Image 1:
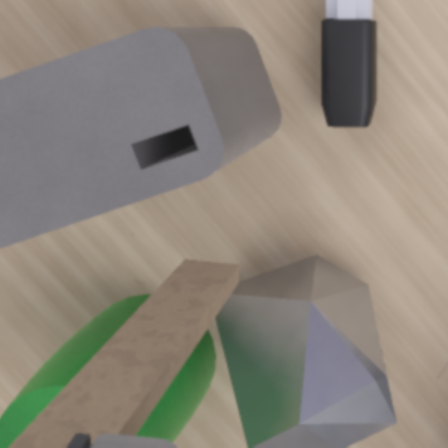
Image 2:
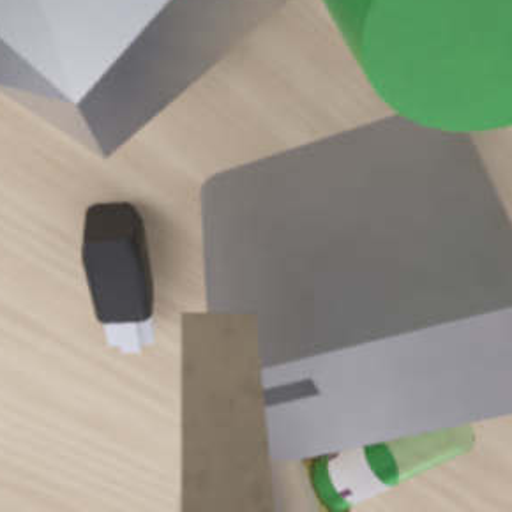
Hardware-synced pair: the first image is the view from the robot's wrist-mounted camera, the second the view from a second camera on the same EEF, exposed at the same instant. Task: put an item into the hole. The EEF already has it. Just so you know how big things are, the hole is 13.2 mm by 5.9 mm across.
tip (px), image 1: (212, 270)
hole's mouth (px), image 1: (164, 147)
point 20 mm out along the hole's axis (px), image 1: (117, 167)
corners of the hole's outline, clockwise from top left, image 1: (130, 144), (188, 124), (198, 150), (140, 169)
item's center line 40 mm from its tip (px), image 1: (123, 380)
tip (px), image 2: (217, 320)
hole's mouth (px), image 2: (280, 394)
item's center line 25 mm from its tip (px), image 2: (225, 479)
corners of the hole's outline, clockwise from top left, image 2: (240, 395), (310, 378), (321, 394), (252, 410)
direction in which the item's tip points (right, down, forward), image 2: [0.02, -0.59, 0.81]
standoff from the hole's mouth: 2 mm
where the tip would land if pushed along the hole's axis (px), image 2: (217, 310)
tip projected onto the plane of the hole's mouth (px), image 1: (215, 267)

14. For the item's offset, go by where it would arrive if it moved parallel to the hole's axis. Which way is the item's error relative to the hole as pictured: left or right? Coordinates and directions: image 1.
Right

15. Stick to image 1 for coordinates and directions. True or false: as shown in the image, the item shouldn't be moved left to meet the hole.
False

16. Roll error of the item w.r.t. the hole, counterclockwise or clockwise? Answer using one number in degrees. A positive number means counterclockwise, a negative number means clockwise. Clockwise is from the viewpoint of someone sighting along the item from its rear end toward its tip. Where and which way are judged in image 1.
-25

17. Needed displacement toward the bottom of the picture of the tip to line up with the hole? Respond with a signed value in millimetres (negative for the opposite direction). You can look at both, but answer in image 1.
-26

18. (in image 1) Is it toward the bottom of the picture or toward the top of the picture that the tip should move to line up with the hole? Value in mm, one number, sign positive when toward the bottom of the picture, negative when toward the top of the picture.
-26

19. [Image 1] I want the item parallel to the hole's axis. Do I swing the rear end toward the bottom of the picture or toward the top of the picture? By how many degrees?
up, 3°

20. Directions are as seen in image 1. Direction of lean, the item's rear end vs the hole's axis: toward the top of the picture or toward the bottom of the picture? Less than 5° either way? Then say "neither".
neither

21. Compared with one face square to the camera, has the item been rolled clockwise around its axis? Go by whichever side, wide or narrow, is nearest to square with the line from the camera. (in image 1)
no

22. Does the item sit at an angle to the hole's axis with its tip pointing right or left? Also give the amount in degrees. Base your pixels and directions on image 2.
right, 1°

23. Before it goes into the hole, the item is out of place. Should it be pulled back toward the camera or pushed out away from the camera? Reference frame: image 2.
Pushed out

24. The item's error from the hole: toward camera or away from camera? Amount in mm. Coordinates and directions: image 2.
Toward camera, 27 mm.
